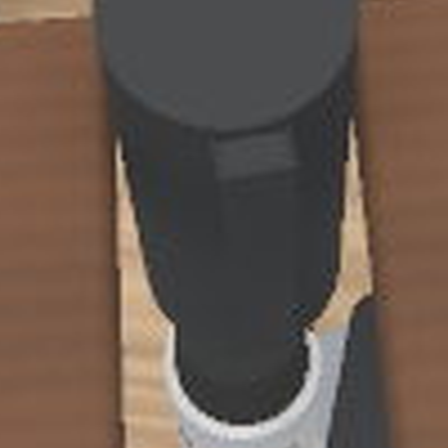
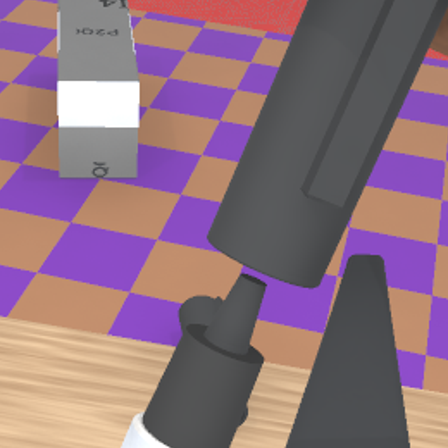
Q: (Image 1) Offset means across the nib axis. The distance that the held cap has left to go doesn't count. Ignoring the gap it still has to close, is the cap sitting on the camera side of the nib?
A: No
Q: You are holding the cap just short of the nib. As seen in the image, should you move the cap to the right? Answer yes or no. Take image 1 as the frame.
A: No
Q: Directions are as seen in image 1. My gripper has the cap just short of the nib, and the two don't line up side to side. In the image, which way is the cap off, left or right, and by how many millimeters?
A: Right, 0.7 mm
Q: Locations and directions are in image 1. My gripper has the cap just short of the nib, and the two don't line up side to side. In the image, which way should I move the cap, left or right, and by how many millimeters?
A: Left, 0.7 mm
